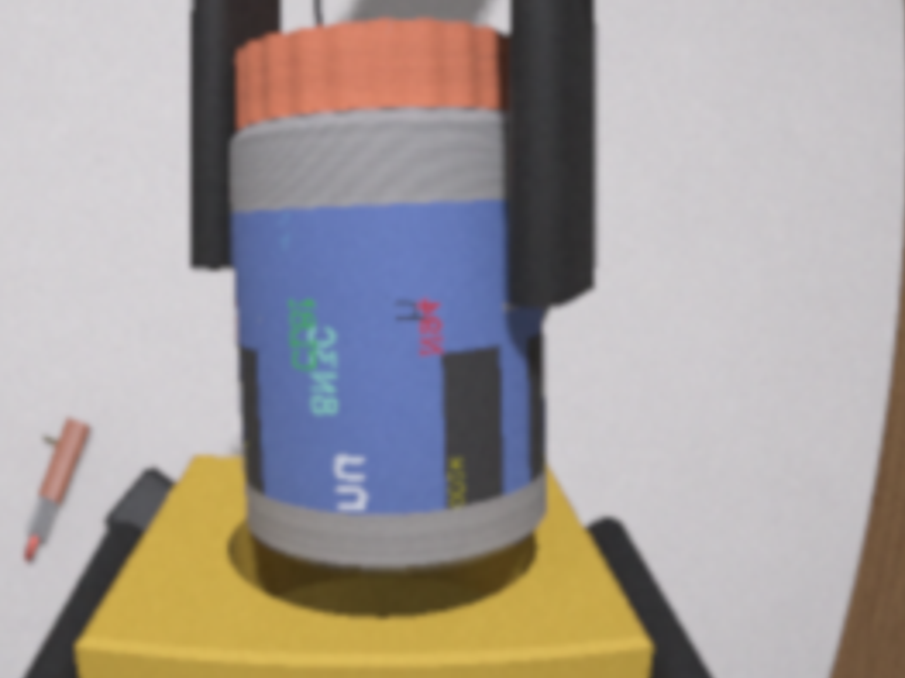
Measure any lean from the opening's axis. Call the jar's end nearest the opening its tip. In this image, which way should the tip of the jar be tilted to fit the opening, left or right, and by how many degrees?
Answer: Left, 2 degrees
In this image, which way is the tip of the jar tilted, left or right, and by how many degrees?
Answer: Right, 2 degrees
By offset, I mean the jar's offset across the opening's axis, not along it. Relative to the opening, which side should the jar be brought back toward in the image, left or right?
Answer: Left
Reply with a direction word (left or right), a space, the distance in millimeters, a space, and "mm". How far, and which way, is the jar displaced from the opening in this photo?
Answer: right 2 mm
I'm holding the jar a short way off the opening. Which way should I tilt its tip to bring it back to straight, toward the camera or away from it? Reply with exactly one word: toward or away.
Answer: away
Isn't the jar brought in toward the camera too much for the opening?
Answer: No
